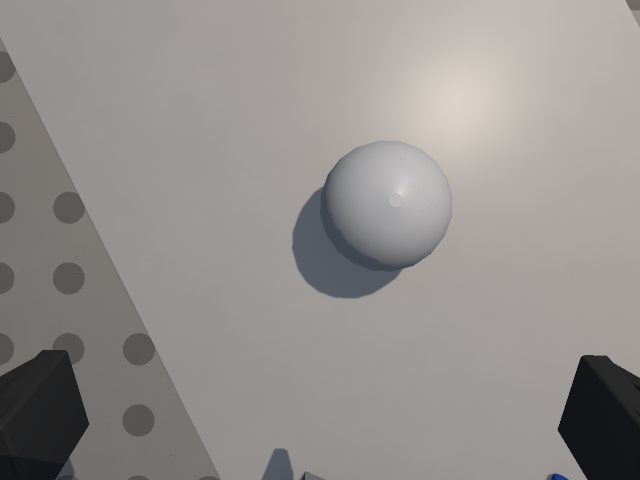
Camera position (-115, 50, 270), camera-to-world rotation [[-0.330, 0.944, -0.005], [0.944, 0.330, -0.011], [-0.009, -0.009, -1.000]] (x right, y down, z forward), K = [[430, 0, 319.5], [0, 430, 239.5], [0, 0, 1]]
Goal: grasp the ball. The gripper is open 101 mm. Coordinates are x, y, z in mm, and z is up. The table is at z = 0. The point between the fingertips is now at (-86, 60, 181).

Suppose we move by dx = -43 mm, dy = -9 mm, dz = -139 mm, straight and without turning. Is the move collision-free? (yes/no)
no

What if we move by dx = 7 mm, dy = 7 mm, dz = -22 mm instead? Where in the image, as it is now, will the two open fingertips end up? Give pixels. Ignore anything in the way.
(143, 394) and (536, 398)
